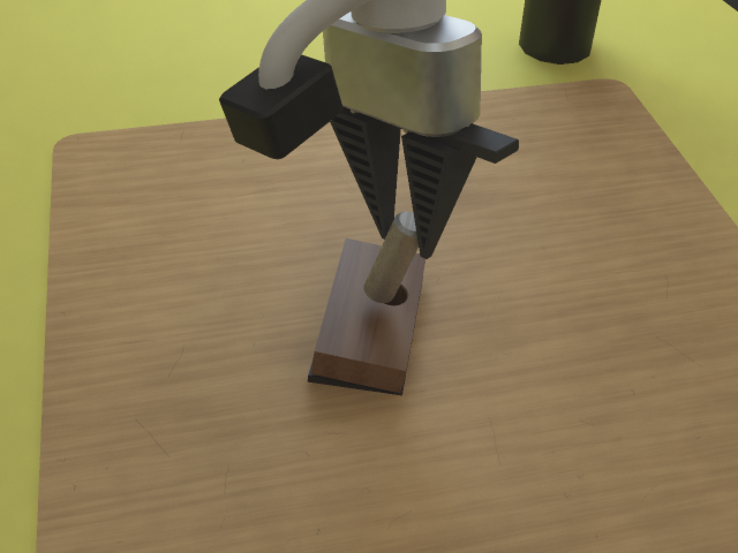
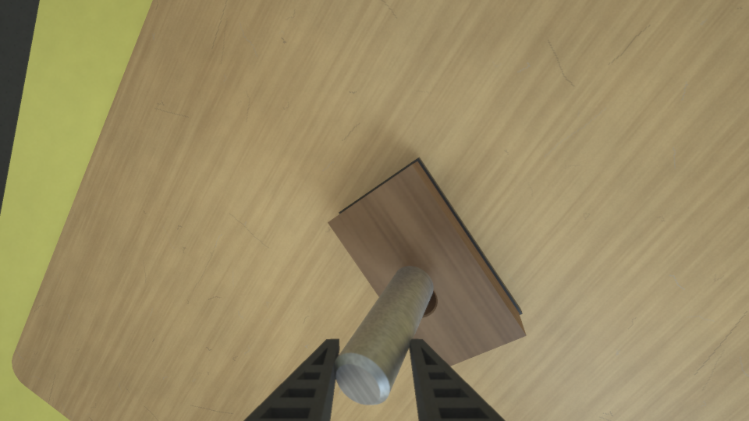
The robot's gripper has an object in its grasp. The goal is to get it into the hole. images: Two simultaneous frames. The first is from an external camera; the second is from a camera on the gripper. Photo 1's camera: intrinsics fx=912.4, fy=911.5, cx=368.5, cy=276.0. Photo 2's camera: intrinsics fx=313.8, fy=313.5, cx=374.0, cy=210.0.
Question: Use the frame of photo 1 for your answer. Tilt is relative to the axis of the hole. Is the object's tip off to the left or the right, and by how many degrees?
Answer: The left, 10°

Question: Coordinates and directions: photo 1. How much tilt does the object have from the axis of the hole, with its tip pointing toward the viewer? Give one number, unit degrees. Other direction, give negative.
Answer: 0

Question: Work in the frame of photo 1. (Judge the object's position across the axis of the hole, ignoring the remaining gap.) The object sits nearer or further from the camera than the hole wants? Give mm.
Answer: Nearer, 11 mm.

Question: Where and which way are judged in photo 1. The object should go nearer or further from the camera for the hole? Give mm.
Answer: Further, 11 mm.

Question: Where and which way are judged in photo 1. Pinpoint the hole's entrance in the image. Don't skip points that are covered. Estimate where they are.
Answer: [391, 293]

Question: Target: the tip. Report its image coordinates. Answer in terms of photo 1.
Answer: [378, 293]

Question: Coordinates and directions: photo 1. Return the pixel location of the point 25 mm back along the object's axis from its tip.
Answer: [392, 263]

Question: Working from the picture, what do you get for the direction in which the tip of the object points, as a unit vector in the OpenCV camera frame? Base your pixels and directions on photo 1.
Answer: [-0.30, 0.65, 0.70]

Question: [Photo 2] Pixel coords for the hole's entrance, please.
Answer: [416, 299]

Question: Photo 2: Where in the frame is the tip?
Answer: [414, 282]

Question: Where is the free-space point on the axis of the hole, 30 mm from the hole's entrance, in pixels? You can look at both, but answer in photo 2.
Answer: [406, 337]

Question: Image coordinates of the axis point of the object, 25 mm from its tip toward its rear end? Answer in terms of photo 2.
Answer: [395, 316]

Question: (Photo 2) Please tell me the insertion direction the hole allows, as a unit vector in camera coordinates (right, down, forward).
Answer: [0.26, -0.22, 0.94]

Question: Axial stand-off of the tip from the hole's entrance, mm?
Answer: 9 mm

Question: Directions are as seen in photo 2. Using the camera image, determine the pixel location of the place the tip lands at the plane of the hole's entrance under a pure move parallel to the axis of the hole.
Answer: [417, 273]

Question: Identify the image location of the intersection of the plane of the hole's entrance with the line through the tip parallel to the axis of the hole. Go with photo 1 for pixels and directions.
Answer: [375, 303]

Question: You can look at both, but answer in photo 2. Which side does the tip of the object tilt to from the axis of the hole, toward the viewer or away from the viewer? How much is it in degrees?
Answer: 7° toward
